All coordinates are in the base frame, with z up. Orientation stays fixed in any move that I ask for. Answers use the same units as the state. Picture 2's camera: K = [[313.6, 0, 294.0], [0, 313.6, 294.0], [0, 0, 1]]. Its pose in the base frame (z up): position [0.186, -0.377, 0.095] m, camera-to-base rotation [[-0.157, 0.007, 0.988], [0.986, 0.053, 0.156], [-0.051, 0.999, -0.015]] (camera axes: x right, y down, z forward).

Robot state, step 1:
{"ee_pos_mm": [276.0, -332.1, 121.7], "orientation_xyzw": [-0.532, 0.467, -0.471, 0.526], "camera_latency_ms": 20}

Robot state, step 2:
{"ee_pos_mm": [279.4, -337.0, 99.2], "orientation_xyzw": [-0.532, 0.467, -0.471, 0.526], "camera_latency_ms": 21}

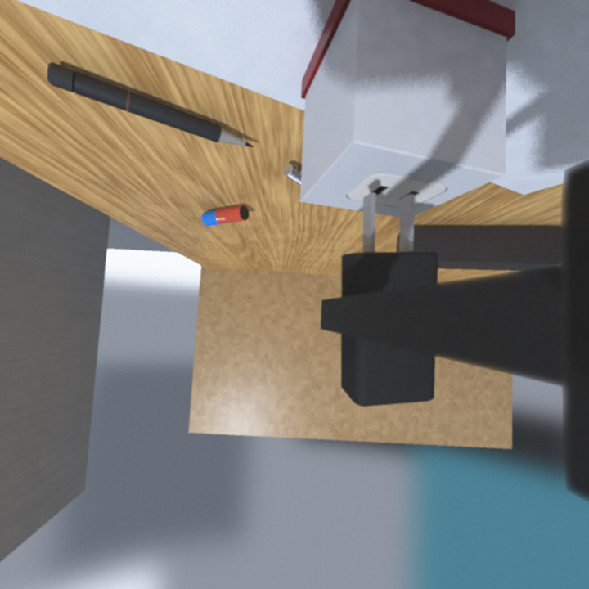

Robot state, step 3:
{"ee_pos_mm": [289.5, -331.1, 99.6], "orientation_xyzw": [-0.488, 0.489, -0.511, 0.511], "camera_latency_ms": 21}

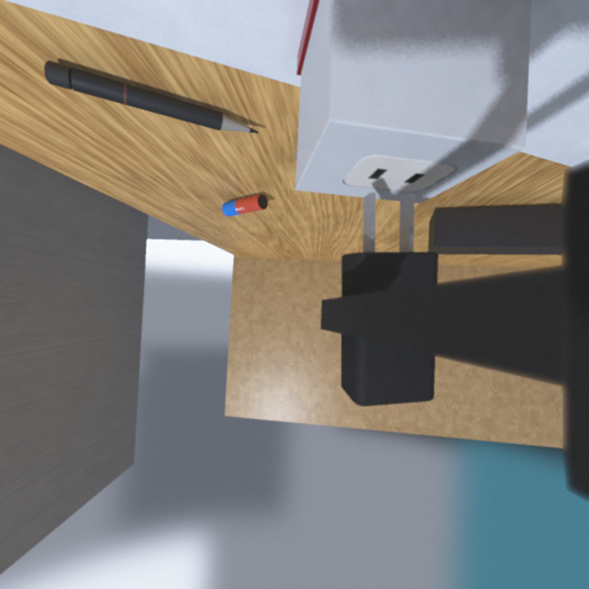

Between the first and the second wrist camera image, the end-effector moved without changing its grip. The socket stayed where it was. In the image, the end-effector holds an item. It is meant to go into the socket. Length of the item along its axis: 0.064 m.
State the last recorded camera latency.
21 ms
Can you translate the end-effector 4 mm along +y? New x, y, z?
[289.5, -327.1, 99.6]
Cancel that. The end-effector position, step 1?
[276.0, -332.1, 121.7]
